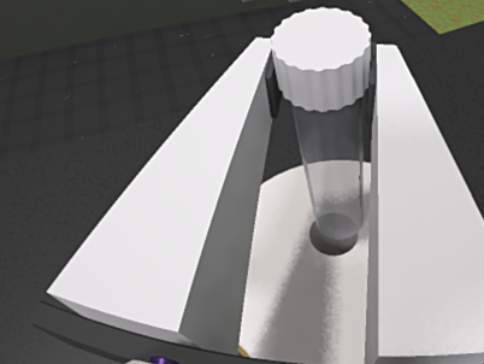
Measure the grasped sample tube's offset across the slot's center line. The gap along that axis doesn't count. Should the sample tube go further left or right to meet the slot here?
left
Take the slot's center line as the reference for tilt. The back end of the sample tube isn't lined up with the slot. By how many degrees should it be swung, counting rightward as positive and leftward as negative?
+4°
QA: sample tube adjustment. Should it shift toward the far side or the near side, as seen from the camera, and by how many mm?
Near side, 4 mm
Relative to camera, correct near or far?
Near
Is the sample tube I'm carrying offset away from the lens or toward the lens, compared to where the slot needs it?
It's offset away from the lens.
